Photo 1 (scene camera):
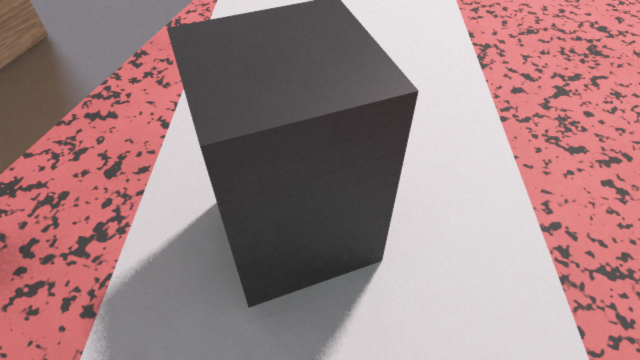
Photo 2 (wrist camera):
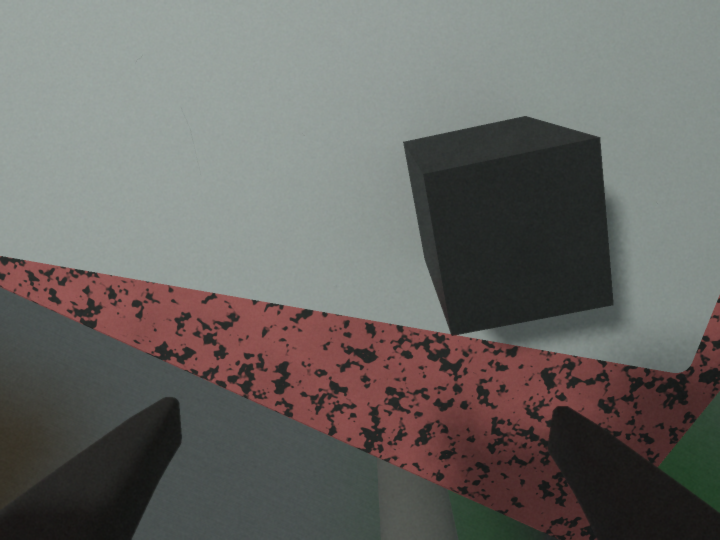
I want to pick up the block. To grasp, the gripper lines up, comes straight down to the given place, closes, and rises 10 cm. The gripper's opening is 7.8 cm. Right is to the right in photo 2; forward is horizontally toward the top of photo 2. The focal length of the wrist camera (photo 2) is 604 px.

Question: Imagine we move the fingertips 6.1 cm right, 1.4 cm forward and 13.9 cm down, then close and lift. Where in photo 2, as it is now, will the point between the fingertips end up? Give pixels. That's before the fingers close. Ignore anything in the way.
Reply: [504, 210]

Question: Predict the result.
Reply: It's held firmly, and lifts cleanly.

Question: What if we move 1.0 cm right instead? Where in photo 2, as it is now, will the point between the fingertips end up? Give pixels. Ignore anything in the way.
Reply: [411, 424]

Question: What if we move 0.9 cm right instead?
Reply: [410, 424]

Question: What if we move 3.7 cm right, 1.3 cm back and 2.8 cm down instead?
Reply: [506, 406]

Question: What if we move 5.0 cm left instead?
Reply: [130, 425]

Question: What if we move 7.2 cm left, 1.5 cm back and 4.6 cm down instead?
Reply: [117, 379]

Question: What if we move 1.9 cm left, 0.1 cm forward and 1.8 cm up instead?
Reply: [265, 474]

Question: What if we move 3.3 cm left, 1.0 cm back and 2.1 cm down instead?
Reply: [233, 411]

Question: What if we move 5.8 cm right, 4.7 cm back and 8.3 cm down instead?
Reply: [521, 409]
